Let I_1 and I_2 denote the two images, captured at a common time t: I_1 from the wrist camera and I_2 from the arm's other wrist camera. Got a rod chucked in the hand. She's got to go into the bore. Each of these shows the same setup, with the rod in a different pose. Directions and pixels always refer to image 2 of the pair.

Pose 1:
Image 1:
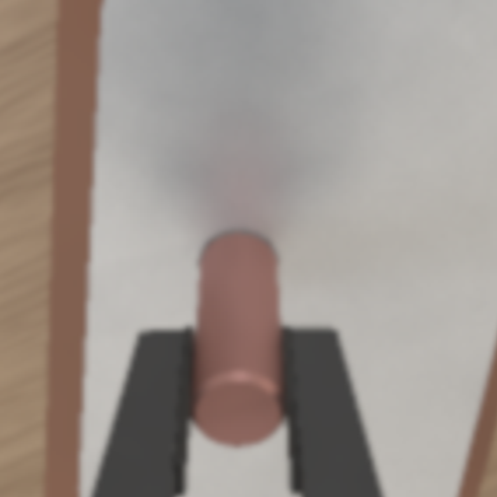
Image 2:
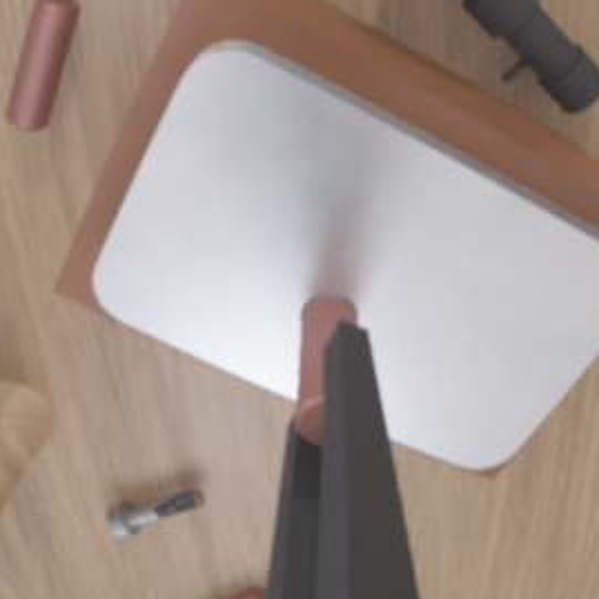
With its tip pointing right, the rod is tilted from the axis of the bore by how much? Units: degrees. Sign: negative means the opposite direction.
0.0
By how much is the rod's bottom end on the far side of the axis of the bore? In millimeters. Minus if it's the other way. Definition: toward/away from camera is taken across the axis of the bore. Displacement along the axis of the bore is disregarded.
0.0
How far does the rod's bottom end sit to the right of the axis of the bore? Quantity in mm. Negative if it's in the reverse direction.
0.0
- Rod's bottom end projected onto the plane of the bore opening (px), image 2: (329, 318)
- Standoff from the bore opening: 0.1 mm

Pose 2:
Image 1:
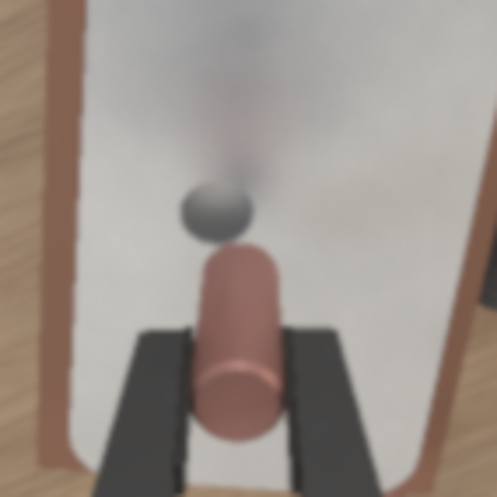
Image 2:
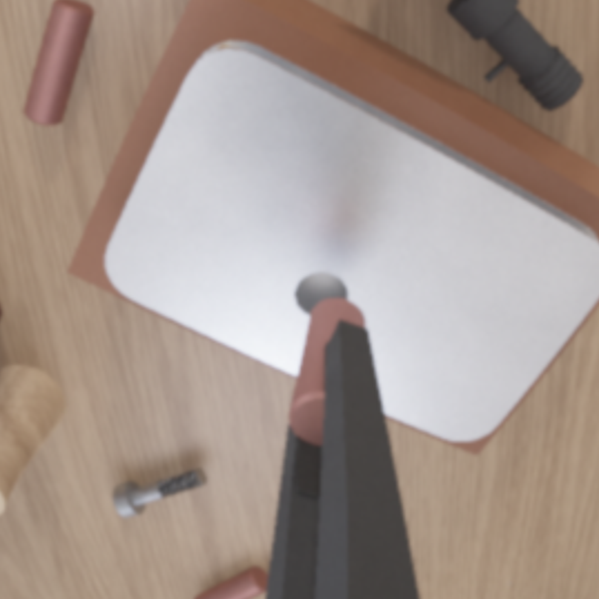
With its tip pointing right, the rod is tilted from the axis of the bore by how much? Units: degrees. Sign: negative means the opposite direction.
4.6
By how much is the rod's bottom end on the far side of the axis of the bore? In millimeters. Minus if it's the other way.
-3.1
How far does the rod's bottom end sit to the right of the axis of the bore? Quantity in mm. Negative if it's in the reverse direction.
4.2
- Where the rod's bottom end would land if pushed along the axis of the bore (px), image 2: (337, 285)
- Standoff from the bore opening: 17.3 mm

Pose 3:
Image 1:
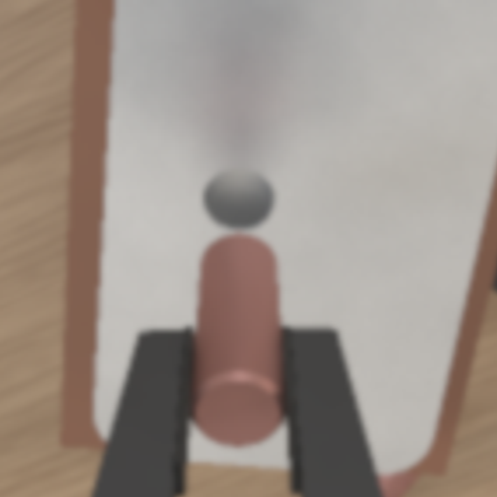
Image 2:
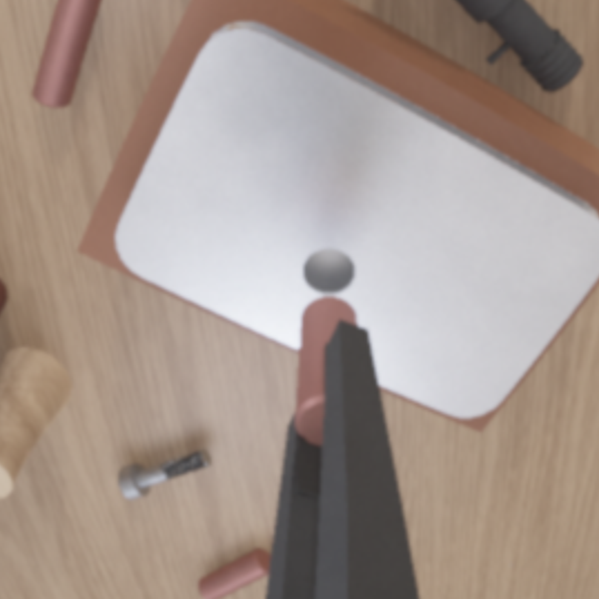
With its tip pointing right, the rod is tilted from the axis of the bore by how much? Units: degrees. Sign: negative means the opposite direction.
-0.1
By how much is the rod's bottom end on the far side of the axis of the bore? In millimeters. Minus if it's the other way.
0.0
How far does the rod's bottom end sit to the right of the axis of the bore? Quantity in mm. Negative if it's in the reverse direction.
0.0
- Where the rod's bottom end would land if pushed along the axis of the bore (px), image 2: (329, 272)
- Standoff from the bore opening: 23.3 mm

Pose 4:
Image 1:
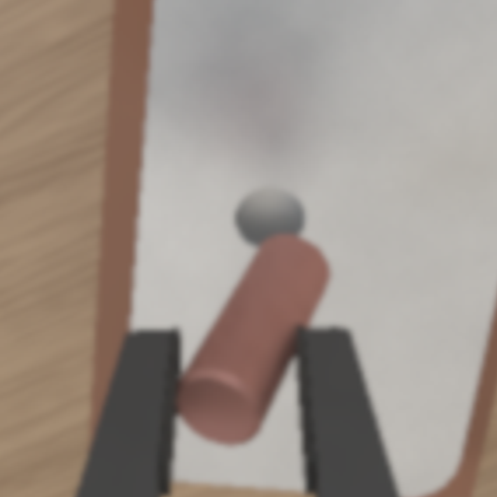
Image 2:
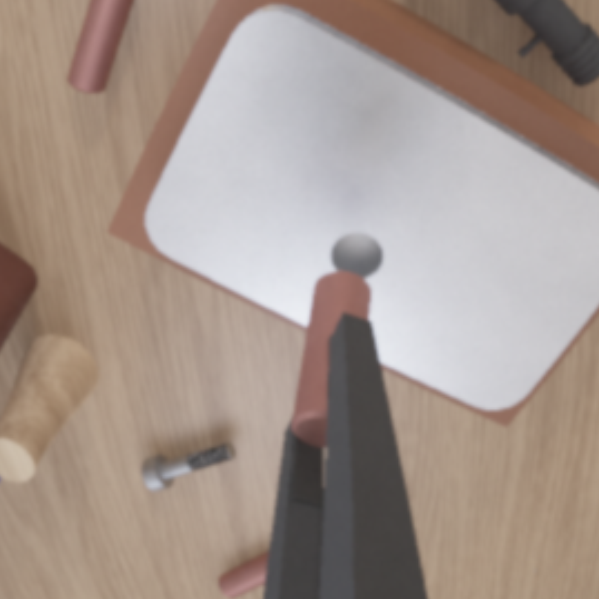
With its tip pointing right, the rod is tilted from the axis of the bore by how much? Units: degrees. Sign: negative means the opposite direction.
2.7
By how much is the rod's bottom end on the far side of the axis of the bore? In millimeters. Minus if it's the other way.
-4.9
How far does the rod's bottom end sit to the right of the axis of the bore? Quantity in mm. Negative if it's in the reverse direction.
-3.1
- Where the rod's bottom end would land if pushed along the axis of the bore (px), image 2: (346, 239)
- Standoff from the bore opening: 27.0 mm

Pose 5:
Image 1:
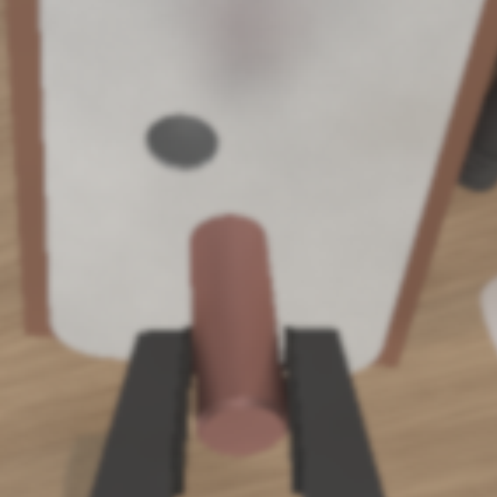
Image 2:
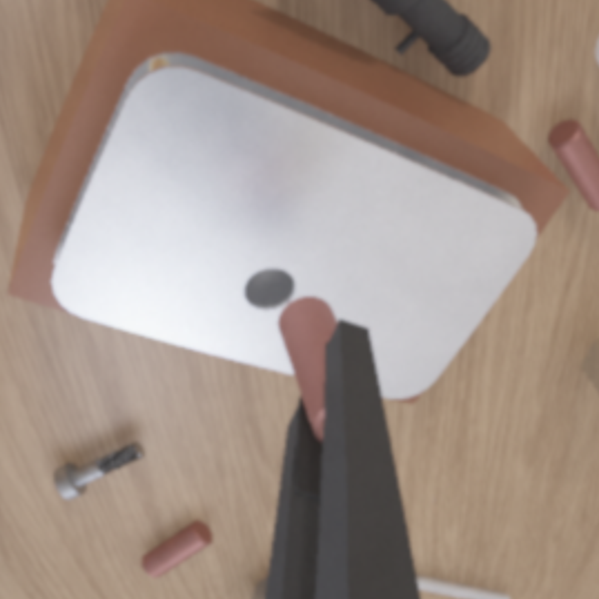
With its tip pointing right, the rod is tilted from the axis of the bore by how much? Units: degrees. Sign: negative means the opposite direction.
-2.3
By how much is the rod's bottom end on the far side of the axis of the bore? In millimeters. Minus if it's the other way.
-7.3
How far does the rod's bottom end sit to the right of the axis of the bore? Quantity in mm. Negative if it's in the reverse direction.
6.6
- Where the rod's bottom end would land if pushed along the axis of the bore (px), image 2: (287, 262)
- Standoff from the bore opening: 24.0 mm

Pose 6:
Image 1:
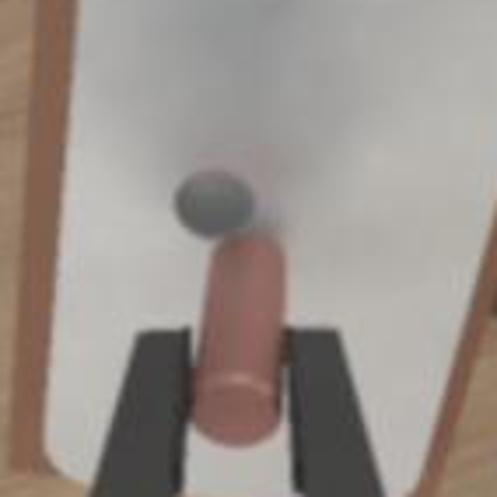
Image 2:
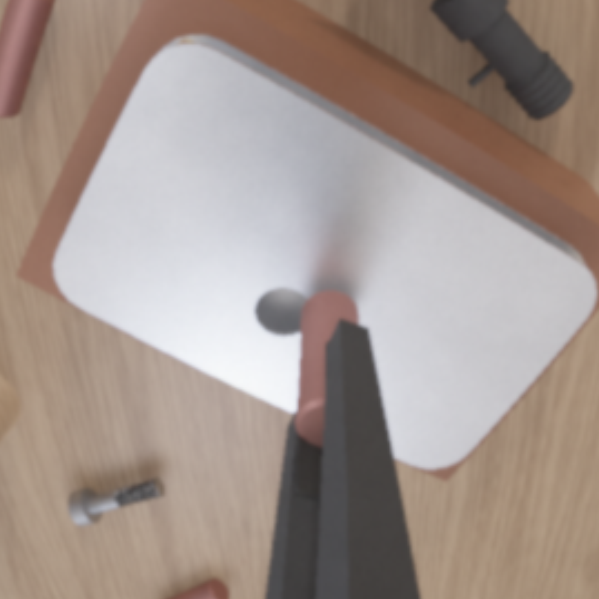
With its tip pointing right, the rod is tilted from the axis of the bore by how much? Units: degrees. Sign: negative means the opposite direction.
0.1
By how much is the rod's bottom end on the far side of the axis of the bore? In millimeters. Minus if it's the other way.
-2.3
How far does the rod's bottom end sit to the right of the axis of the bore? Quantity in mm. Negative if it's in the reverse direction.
11.4
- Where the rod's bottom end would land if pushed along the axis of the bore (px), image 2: (330, 306)
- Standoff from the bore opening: 2.5 mm
